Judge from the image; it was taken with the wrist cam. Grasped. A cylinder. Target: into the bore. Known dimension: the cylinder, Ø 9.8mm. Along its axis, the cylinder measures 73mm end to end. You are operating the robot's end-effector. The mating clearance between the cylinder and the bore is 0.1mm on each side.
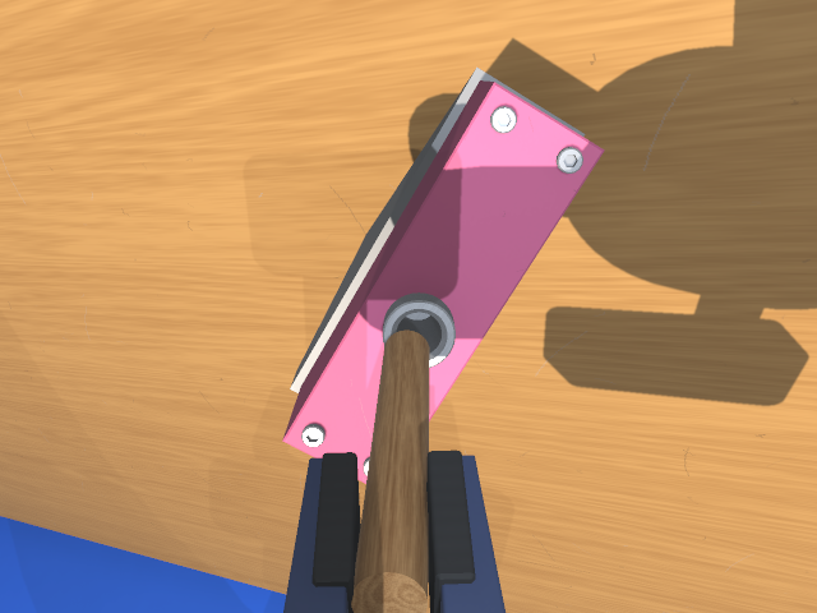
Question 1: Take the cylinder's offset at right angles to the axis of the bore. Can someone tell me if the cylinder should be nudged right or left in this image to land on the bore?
It should be nudged right.
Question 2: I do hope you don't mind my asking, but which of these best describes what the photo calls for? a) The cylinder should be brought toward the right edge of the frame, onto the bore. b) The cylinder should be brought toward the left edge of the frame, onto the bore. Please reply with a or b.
a
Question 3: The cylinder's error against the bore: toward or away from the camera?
Away
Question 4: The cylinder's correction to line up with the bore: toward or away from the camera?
Toward
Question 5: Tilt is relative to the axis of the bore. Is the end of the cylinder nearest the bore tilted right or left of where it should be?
right
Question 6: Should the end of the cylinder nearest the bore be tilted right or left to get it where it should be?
left
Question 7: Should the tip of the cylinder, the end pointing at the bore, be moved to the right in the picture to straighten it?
No
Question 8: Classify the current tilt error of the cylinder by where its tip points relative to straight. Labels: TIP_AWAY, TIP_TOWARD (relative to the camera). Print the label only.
TIP_TOWARD
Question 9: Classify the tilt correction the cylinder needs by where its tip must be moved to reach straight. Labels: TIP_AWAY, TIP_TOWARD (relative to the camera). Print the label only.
TIP_AWAY
